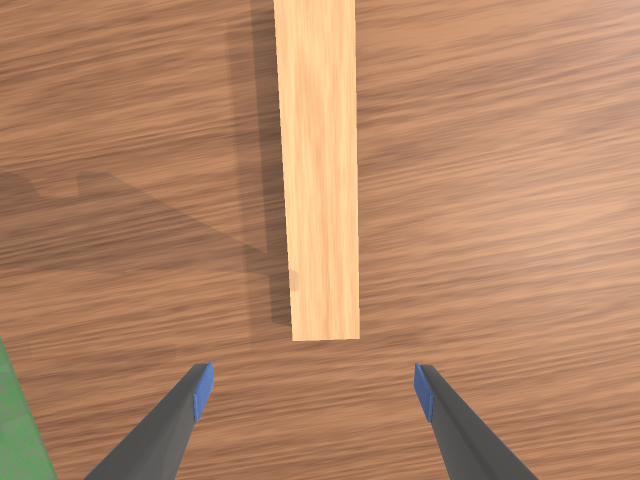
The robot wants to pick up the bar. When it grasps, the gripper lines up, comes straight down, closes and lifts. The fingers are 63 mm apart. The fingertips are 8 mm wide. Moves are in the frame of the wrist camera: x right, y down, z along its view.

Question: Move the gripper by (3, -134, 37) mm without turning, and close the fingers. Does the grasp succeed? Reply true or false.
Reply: true

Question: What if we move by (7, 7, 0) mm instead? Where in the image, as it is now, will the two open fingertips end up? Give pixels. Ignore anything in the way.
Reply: (236, 394) and (437, 395)
